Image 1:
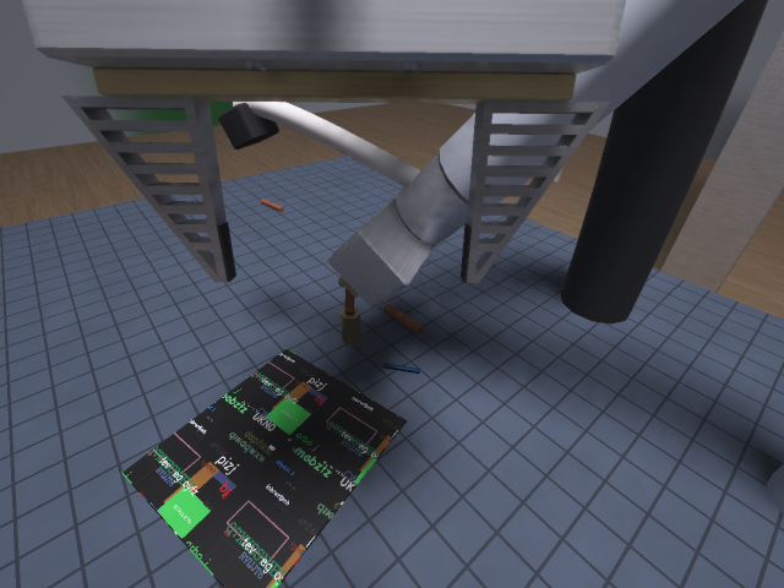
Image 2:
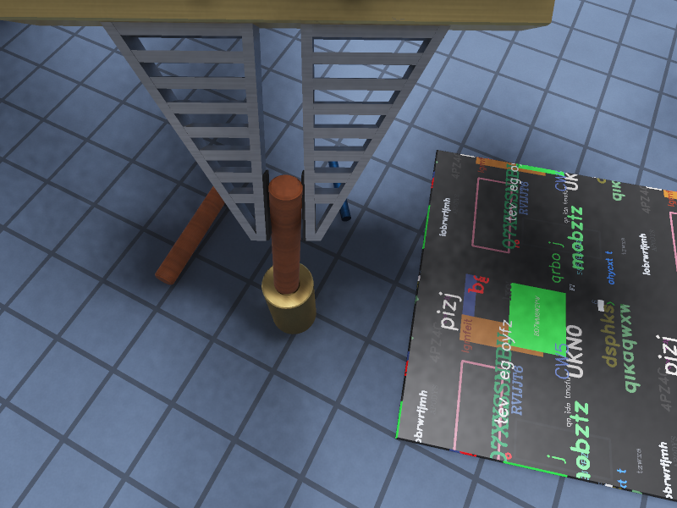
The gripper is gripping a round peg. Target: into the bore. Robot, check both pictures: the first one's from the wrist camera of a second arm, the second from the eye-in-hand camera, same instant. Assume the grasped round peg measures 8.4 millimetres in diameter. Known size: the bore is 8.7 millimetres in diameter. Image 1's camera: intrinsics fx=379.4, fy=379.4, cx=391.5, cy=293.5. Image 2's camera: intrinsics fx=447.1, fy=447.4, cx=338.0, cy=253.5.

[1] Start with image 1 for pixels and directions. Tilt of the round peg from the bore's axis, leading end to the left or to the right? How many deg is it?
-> left, 4 degrees
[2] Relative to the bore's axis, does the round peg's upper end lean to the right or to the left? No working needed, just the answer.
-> right
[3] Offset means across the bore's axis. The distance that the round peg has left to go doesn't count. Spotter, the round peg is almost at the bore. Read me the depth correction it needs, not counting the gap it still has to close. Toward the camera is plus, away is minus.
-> +0.6 mm
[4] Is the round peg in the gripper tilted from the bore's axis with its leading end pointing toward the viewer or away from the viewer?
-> away
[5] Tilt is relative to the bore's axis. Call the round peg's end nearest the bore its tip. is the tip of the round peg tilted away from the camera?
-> yes
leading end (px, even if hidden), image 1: x=349, y=310
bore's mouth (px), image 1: x=350, y=312
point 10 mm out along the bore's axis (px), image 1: x=349, y=303
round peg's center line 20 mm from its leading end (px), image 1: x=350, y=294
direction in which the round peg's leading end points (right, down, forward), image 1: [-0.11, 0.73, 0.68]
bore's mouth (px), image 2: x=287, y=283
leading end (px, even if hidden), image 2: x=286, y=284
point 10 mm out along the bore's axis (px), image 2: x=284, y=272
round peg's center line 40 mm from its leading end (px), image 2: x=285, y=210
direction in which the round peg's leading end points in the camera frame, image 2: [-0.09, 0.54, 0.83]
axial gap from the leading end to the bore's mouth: 2.0 mm
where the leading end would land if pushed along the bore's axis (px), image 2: x=286, y=286
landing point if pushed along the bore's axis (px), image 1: x=349, y=311
